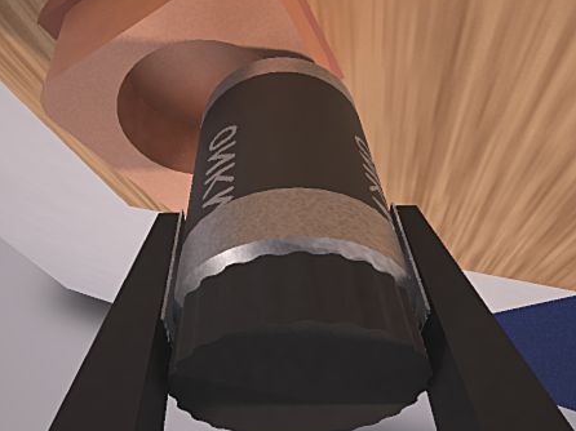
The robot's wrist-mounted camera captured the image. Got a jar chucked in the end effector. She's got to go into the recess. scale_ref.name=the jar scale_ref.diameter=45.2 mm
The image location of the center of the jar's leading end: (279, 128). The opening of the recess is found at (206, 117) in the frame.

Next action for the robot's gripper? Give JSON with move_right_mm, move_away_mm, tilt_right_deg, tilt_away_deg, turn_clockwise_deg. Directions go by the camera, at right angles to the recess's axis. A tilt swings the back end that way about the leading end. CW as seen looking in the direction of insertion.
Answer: {"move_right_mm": -21.2, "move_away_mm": -1.7, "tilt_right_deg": 5, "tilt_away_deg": 10, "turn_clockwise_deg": 0}
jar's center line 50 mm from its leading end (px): (289, 258)
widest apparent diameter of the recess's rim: 174 px
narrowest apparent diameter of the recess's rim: 135 px
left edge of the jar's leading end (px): (210, 132)
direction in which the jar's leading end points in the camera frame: [-0.02, -0.70, 0.72]
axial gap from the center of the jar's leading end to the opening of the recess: 6.0 mm
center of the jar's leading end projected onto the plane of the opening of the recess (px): (276, 114)
